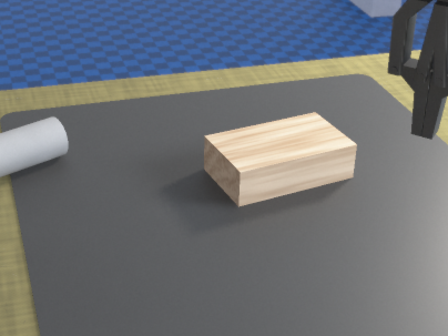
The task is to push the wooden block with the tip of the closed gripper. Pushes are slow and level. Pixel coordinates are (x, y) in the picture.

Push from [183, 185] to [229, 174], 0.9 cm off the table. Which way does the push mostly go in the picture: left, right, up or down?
right

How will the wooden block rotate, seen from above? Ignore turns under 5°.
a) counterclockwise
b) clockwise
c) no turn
c
